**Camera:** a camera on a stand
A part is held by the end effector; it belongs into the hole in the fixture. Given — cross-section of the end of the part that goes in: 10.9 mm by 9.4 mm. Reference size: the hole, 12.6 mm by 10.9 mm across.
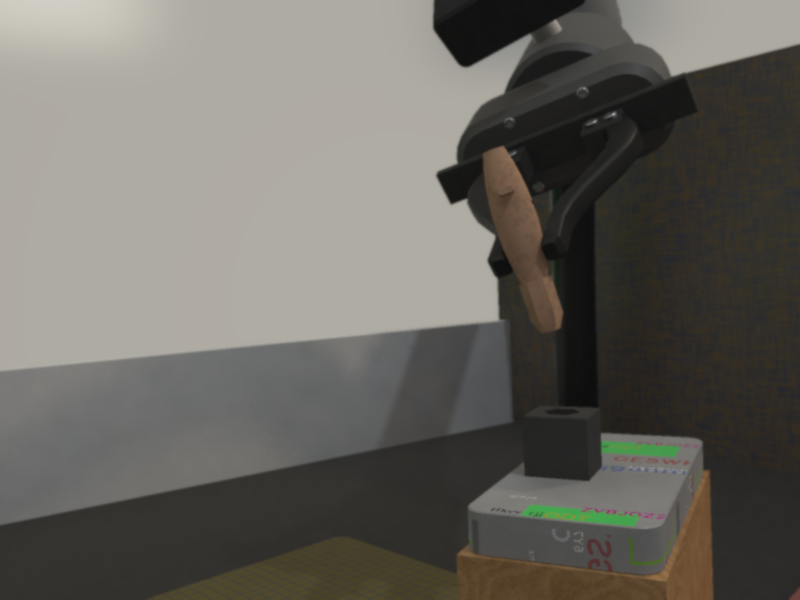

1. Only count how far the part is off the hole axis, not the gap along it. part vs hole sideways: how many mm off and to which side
2.5 mm, left
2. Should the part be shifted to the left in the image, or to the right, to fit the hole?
It should be shifted to the right.
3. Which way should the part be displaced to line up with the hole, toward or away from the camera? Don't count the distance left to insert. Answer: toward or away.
away
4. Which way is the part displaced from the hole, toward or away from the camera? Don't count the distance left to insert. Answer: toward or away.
toward
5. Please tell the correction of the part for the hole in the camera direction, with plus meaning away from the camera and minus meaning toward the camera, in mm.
+8.5 mm
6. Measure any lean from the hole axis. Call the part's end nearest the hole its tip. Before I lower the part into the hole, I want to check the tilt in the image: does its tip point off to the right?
Yes
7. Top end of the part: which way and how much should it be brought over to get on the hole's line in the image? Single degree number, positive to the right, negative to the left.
15.4°
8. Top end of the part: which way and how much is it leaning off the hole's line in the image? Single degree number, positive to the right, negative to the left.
-15.4°
